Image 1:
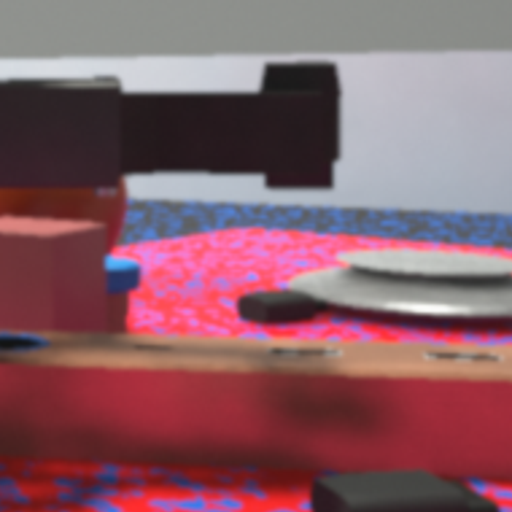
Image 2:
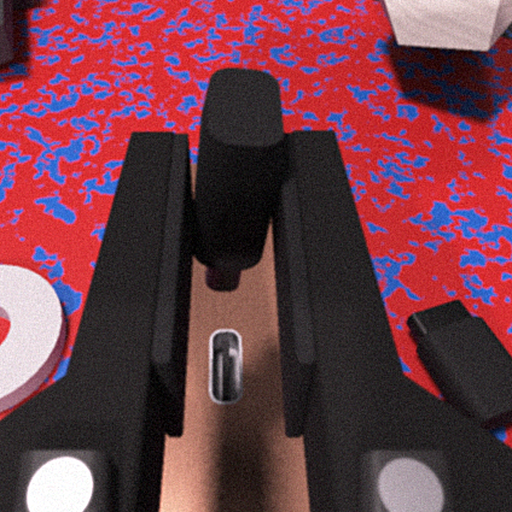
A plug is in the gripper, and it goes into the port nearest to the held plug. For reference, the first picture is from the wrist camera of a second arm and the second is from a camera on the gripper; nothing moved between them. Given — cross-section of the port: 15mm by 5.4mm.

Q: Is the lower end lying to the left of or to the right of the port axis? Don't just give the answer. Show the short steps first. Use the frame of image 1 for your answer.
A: Lower end at (298, 187), port at (304, 351)
Gap along the axis ≈ 36.5 mm
Pushed straight in, it lands at (298, 351)
Its miss has a component of 5.7 px to the left
Scale that way ≈ 4.71 px/mm
Offset = 5.7 / 4.71 = 1.2 mm
So: left

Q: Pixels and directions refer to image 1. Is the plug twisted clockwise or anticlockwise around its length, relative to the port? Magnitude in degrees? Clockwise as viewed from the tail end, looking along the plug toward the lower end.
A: clockwise, 1°

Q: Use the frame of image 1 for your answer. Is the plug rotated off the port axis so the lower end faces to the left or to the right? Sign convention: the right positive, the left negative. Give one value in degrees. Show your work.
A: Lower end at (298, 187)
20 mm back along its center line: (299, 98)
If it were straight, that would be at (298, 98)
The difference has a component of 1.0 px to the right
At about 4.73 px/mm, that's 1.0 / 4.73 = 0.2 mm
Its tail end leans asin(0.2 / 20) = 1° that way, so its lower end points to the left
So: -1

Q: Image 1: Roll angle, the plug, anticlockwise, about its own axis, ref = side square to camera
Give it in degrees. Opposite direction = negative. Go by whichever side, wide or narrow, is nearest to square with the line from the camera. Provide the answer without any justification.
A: 7

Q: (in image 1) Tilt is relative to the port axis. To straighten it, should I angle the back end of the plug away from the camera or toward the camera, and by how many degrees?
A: Away from the camera, 6 degrees

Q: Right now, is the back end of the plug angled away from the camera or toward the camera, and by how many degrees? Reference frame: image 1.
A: Toward the camera, 6 degrees
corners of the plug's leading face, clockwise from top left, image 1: (263, 185), (331, 186), (335, 190), (265, 189)
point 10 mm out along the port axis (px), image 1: (304, 306)
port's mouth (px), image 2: (225, 365)
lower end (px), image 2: (222, 252)
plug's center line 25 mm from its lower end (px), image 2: (242, 123)
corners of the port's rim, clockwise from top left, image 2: (212, 331), (238, 331), (240, 401), (211, 401)
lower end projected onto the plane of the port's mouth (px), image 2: (225, 370)
